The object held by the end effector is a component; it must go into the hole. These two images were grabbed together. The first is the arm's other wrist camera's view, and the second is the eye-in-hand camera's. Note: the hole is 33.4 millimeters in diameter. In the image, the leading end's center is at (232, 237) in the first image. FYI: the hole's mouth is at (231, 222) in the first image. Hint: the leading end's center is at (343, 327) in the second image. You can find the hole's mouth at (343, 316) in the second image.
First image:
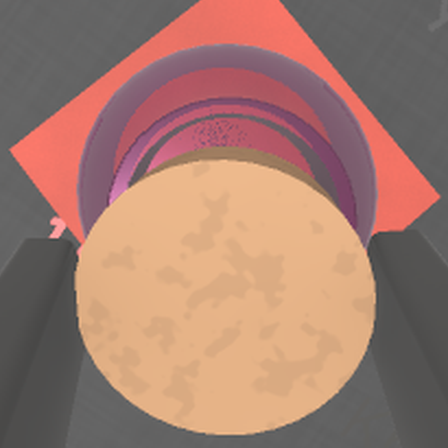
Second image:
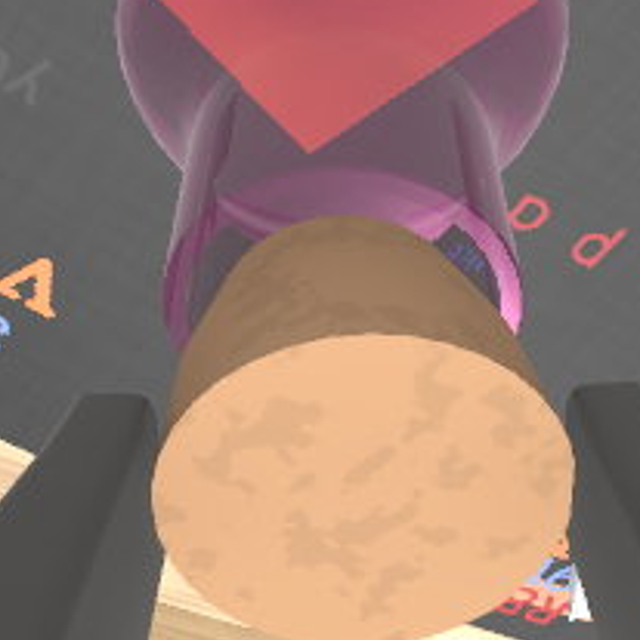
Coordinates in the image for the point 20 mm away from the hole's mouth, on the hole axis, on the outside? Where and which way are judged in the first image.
(234, 238)
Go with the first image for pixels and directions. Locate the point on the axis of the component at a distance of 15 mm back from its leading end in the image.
(228, 269)
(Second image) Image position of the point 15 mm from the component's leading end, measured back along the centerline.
(354, 414)
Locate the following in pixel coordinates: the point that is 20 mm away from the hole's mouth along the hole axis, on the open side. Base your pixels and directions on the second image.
(346, 457)
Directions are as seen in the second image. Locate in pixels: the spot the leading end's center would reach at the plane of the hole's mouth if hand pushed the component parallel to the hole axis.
(342, 303)
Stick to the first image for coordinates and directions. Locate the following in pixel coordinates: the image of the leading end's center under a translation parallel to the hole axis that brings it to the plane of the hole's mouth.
(232, 234)
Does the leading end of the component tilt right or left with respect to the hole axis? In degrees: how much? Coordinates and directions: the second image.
Left, 3 degrees
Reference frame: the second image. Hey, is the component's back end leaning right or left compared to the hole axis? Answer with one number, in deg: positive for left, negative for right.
-3
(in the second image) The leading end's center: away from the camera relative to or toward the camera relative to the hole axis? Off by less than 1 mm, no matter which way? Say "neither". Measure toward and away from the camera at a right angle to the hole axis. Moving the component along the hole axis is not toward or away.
Toward
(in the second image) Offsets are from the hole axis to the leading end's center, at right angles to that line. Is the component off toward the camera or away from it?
toward
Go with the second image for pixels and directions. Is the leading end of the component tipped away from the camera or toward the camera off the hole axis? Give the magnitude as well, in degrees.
Away, 10 degrees
